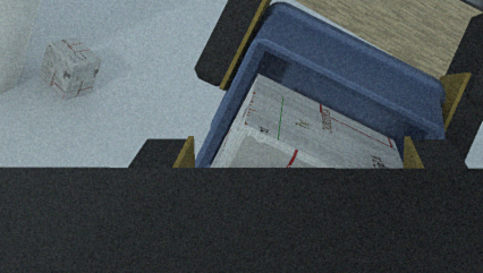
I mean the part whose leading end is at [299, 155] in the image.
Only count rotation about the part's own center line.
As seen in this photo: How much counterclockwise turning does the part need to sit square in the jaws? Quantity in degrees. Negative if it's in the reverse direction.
27
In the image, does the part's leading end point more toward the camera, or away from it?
away
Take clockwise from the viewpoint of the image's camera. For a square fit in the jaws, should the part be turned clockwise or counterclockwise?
counterclockwise
